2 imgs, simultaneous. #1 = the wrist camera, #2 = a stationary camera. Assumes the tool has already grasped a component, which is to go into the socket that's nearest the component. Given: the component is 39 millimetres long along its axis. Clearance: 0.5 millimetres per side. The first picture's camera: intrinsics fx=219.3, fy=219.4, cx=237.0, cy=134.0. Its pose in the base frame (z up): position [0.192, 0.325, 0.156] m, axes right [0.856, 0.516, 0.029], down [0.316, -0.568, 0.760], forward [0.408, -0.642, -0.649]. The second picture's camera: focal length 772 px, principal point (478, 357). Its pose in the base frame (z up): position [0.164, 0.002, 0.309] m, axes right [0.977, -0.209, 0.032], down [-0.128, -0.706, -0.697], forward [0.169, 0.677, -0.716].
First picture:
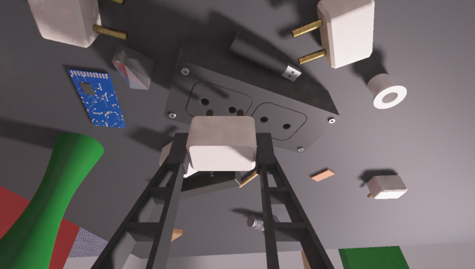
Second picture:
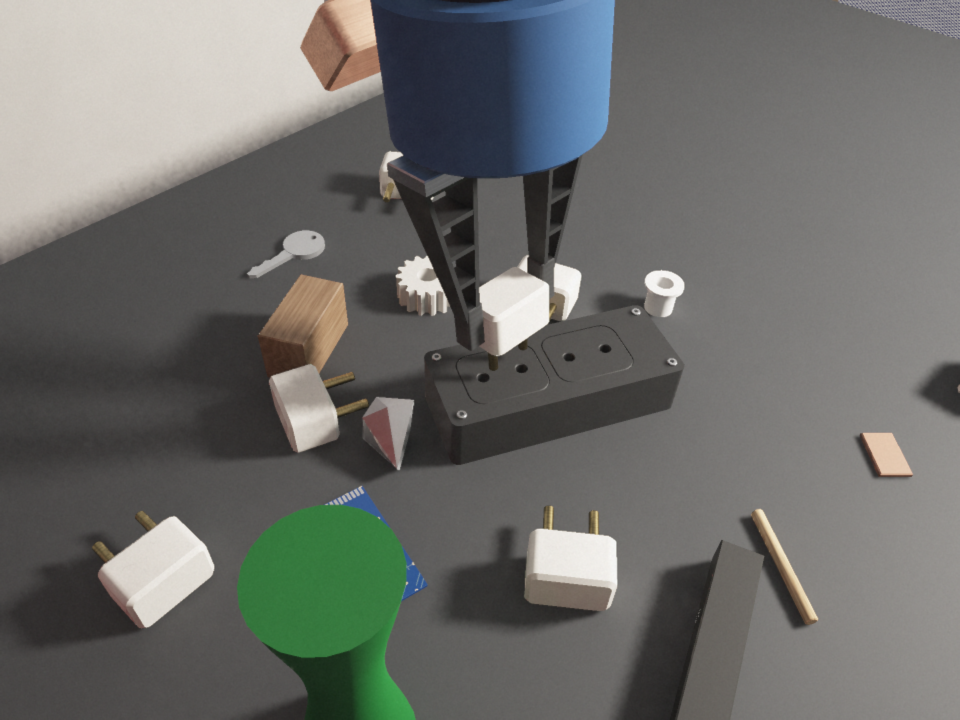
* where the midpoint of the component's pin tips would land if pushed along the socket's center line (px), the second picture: (507, 367)

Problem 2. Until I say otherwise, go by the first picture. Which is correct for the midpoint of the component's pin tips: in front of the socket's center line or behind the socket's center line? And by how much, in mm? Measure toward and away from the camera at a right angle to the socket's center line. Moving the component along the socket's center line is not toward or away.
in front, 1.2 mm

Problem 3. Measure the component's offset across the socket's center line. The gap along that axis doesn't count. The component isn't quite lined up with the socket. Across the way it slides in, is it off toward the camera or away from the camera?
toward
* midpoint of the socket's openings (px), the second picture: (502, 372)

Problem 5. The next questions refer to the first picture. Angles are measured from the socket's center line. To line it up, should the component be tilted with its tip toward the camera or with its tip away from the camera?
Tilt it 6° with its tip toward the camera.

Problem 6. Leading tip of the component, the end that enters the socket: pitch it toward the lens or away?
Toward the lens
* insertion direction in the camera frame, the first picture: [-0.03, -0.76, 0.65]
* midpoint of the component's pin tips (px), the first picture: (225, 111)
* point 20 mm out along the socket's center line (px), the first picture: (217, 129)
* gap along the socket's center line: 6.2 mm
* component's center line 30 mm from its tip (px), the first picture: (222, 146)
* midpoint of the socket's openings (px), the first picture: (218, 106)
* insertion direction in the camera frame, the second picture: [-0.03, 0.70, 0.72]
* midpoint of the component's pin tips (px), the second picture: (508, 358)
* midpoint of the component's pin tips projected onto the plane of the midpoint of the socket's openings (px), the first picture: (225, 105)
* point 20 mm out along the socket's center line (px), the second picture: (504, 342)

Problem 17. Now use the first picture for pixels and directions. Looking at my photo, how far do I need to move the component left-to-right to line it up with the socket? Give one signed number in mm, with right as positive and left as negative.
-4.3 mm

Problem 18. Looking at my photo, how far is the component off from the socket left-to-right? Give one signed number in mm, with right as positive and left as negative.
+4.3 mm

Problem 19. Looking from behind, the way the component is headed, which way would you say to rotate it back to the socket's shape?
Clockwise.
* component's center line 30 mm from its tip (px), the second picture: (506, 307)
